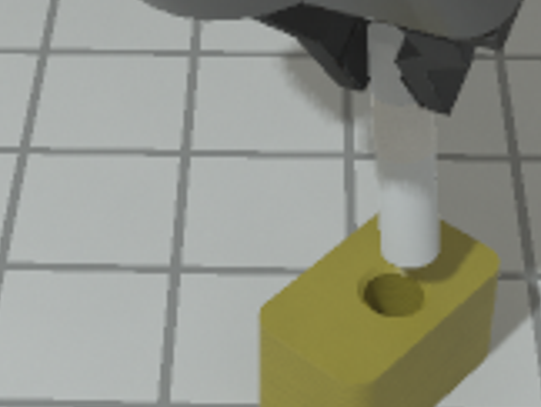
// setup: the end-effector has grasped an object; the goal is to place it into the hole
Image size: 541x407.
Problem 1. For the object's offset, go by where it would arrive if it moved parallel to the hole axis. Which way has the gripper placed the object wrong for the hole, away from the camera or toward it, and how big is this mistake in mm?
Away from the camera, 2.9 mm.
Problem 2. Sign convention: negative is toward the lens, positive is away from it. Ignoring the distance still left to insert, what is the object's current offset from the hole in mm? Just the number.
2.9
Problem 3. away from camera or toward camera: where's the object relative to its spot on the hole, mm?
away from camera, 2.9 mm
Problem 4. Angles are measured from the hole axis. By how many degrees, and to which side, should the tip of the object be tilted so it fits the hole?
5.8° to the left
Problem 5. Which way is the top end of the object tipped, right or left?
It's tipped left.
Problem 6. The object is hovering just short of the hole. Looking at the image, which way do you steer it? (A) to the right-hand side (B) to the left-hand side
B
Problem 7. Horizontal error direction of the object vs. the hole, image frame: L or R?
R
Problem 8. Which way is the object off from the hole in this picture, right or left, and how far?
Right, 3.5 mm
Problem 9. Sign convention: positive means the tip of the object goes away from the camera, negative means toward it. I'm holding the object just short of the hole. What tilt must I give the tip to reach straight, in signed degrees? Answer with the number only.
5.1
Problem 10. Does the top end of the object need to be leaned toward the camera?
Yes
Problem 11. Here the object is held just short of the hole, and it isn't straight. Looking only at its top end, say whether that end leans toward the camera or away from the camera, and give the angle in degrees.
Away from the camera, 5.1°
